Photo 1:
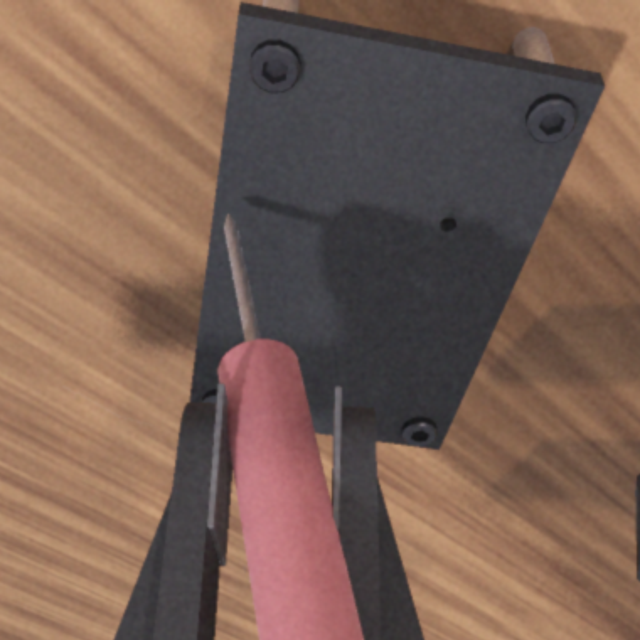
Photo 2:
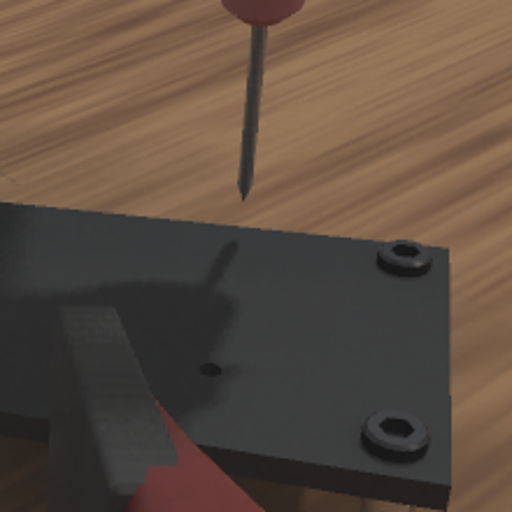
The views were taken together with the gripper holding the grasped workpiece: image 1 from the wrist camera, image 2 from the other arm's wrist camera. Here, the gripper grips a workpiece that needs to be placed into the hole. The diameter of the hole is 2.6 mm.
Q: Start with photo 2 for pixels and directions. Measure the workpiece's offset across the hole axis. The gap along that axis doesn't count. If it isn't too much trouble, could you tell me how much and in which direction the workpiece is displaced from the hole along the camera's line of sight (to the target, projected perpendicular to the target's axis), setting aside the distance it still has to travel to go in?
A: 32.2 mm away from the camera
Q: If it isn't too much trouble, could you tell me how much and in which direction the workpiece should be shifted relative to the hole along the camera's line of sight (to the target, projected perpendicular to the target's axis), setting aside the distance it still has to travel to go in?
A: 32.2 mm toward the camera
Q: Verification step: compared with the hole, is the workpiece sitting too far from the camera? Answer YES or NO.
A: YES
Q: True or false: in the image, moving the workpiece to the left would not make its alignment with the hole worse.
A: True
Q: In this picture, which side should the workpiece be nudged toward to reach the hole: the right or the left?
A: It should be nudged toward the left.
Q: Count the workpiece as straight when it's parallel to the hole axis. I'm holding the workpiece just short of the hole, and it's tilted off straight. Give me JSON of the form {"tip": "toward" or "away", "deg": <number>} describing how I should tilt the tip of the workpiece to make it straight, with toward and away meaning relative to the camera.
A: {"tip": "toward", "deg": 11}
